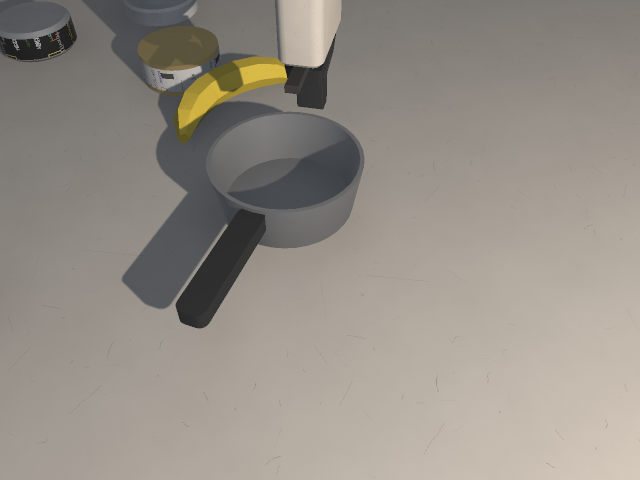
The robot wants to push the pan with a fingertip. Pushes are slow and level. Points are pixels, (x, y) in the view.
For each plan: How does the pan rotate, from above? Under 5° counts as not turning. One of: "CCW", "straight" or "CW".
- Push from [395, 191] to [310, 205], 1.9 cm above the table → CW
